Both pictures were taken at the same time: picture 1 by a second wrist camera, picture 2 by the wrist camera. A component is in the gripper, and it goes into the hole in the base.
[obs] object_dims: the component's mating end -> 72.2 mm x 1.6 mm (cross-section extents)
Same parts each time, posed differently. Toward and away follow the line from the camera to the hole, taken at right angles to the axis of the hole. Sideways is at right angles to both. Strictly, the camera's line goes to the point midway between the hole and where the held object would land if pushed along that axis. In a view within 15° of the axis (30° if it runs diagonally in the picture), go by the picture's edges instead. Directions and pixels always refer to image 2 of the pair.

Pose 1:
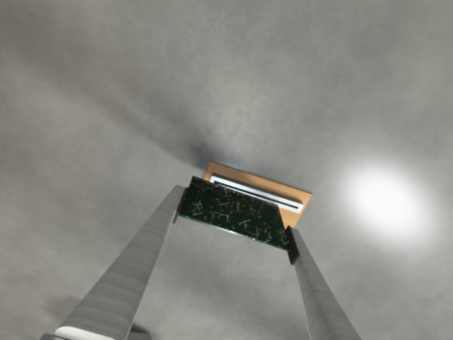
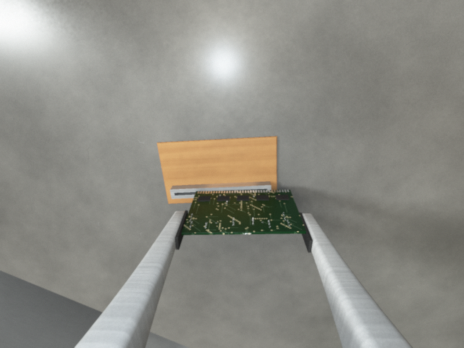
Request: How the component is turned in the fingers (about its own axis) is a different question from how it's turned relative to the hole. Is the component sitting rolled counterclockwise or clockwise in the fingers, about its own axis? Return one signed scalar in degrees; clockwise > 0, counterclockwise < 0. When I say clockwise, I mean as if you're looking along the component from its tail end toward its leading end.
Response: -2
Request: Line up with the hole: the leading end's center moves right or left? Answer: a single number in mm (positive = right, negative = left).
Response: -17
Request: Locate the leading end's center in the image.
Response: x=242, y=191

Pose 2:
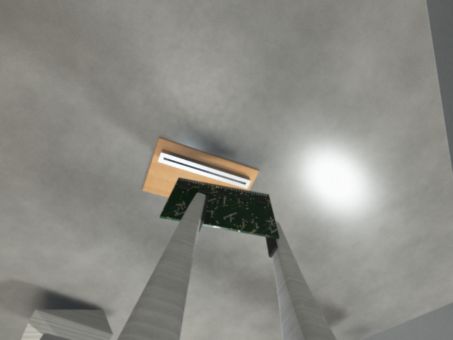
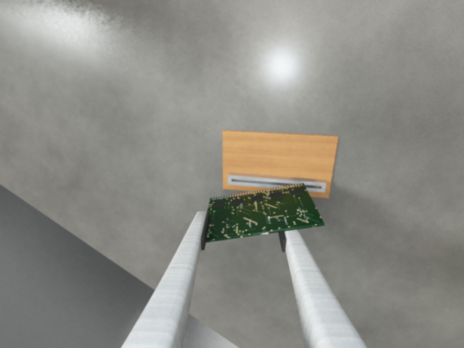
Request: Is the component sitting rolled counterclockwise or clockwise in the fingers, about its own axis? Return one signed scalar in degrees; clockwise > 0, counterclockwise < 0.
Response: -12
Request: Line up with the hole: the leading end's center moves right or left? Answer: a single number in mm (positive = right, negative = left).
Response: 14
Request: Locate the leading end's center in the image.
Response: x=256, y=191

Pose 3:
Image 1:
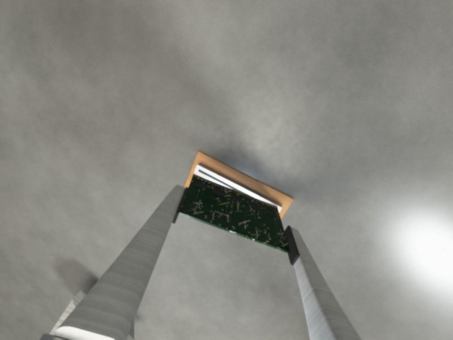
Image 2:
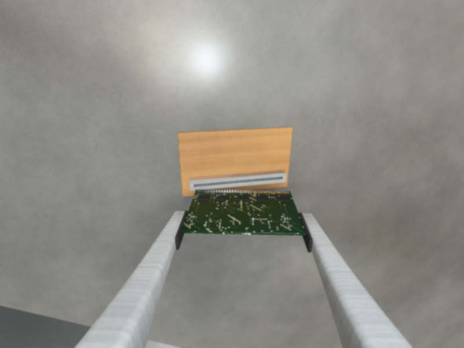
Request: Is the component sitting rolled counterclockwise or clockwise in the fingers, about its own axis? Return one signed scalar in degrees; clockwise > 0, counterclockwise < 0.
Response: 0
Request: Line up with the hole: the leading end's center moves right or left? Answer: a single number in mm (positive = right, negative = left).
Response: 2
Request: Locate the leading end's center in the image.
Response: x=242, y=191

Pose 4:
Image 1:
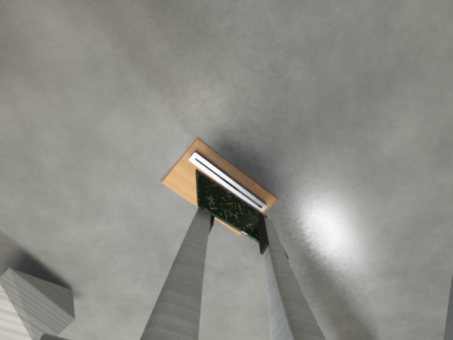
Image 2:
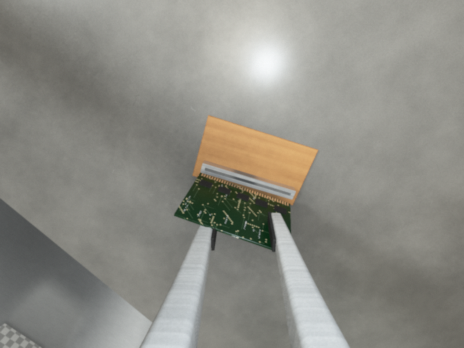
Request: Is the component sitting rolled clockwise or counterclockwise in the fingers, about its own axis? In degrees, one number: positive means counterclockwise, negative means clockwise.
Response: -16
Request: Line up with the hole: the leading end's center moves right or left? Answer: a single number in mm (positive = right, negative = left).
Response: 3
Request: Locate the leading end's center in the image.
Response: x=244, y=188
